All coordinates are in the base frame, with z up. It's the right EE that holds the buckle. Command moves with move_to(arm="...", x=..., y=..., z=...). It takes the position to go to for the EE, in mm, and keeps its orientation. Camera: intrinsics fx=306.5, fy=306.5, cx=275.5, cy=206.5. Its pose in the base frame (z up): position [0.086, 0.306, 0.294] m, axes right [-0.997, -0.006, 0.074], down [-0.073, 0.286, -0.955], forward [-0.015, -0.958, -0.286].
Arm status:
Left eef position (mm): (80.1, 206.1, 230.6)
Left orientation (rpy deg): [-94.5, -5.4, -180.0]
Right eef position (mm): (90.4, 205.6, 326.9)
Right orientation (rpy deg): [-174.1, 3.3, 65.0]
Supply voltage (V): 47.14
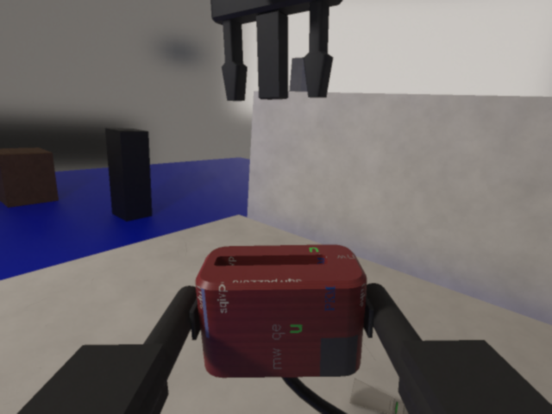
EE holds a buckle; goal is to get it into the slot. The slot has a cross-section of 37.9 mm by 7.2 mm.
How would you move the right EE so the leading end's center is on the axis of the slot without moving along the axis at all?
move_to(arm="right", x=92.4, y=211.5, z=326.7)
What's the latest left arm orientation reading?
[-94.5, -5.4, -180.0]
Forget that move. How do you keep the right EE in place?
move_to(arm="right", x=90.4, y=205.6, z=326.9)
